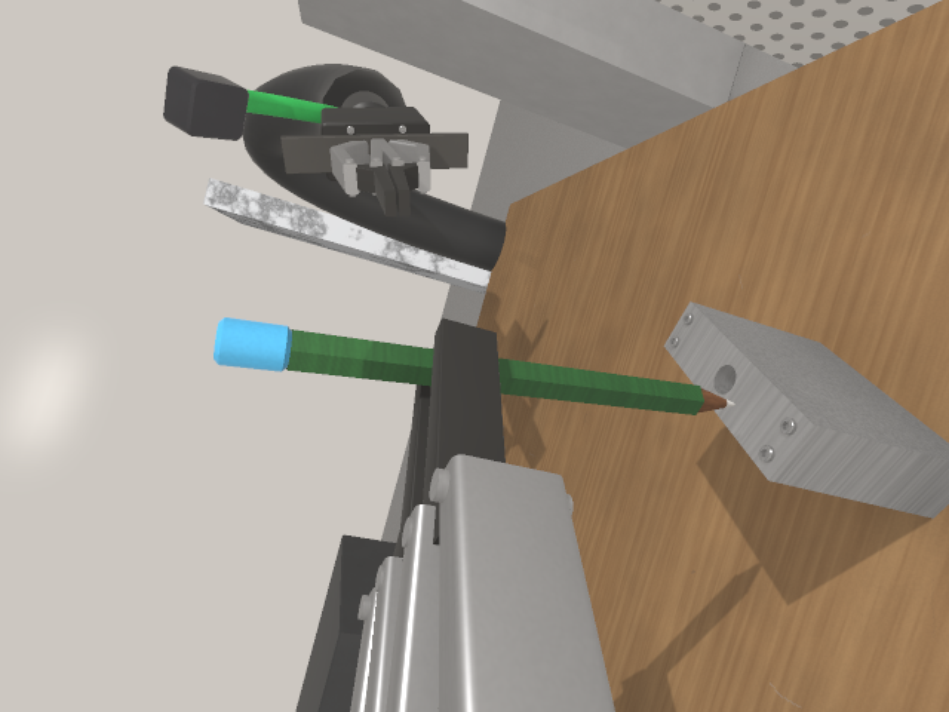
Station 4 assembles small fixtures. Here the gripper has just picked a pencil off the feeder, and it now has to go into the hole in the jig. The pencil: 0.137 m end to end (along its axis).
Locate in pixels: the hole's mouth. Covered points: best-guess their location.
[724, 379]
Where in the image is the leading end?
[733, 404]
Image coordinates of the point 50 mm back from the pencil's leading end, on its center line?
[589, 386]
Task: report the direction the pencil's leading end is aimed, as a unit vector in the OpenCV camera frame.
[0.92, 0.13, 0.38]
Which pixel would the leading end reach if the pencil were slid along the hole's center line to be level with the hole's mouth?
[764, 412]
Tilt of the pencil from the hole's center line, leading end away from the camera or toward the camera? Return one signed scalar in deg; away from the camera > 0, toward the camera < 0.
+8
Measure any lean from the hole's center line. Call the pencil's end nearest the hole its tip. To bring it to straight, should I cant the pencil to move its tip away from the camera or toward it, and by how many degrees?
Tip toward the camera, 8°
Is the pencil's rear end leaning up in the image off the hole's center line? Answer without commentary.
no
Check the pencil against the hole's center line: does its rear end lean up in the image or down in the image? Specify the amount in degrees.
down, 6°
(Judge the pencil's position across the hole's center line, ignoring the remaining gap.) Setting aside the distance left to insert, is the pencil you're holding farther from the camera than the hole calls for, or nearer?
Nearer
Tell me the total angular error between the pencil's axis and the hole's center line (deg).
10°
